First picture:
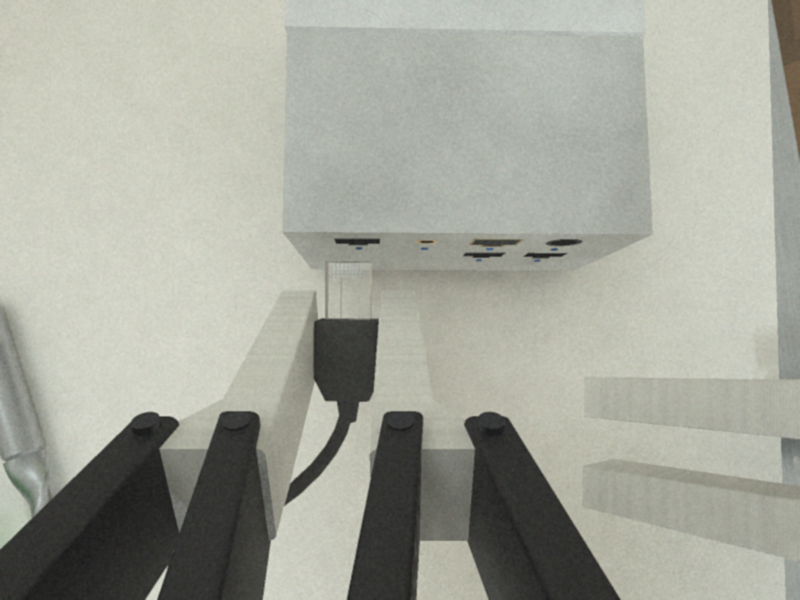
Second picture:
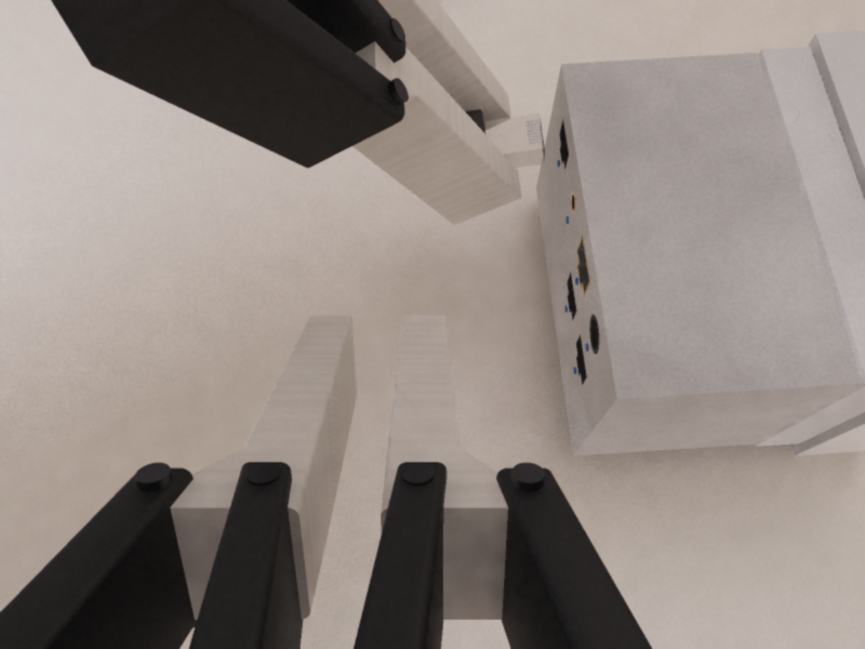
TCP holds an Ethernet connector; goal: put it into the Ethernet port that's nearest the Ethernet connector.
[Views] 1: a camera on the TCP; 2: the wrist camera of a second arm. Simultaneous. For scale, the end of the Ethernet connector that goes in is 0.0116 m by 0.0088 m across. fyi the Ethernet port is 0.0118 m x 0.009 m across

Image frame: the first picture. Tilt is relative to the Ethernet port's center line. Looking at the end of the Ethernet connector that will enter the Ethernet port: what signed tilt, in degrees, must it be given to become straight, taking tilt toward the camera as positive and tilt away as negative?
-7°
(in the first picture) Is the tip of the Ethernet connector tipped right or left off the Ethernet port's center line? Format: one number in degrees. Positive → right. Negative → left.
0
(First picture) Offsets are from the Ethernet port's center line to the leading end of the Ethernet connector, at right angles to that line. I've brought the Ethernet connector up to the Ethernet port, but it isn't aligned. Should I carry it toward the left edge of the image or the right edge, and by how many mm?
The right edge, 2.1 mm
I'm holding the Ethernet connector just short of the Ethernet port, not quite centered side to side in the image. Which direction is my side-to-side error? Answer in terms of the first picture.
Leftward.
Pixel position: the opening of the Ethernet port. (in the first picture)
(357, 241)
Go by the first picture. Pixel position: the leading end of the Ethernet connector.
(349, 262)
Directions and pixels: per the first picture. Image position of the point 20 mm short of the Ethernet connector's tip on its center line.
(348, 338)
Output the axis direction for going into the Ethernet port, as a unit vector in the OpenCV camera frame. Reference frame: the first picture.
[0.00, -0.99, 0.11]
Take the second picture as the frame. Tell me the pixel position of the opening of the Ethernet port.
(564, 144)
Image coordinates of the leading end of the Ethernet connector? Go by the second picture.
(542, 138)
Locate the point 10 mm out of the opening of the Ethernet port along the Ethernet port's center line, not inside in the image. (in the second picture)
(526, 146)
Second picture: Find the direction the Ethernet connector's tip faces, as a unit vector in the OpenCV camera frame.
[0.99, -0.11, -0.11]
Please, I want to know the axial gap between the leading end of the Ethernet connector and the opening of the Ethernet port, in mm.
5.5
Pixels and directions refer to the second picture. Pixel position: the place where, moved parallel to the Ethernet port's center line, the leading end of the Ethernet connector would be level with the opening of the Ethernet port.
(563, 137)
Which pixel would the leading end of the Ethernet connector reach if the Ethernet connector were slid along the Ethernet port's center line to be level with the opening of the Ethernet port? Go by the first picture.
(349, 241)
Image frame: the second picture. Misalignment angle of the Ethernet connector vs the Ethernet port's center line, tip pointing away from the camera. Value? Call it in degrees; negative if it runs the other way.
-6
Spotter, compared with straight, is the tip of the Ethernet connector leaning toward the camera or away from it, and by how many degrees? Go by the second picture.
Toward the camera, 6°
